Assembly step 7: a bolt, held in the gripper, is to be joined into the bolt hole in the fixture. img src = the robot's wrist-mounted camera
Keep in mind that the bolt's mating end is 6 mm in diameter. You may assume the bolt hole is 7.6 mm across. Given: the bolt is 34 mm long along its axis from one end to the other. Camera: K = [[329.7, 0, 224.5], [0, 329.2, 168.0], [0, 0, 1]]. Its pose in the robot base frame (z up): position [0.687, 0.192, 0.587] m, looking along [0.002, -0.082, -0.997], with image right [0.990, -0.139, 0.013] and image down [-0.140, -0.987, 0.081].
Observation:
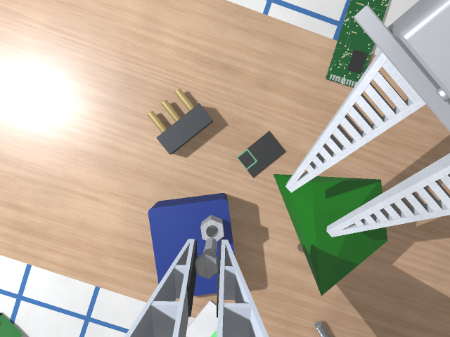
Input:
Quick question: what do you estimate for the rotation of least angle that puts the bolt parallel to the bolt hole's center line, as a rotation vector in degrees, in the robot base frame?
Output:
[1, 1, 0]
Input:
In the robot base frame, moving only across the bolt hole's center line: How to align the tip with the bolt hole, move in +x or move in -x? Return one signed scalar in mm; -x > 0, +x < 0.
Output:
0.7
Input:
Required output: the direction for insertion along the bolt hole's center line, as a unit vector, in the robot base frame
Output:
[0.00, 0.00, -1.00]
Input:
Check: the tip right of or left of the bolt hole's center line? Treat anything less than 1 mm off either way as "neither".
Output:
neither
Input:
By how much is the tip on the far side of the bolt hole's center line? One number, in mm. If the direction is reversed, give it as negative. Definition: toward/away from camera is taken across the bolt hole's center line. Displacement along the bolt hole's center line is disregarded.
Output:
-2.5
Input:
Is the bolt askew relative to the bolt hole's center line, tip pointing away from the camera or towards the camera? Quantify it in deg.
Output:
Away, 0.6°
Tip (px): (211, 242)
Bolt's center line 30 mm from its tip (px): (207, 263)
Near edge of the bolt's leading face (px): (211, 237)
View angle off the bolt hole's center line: 15.5°
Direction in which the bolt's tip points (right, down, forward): [0.01, -0.07, 1.00]
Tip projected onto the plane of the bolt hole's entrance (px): (212, 227)
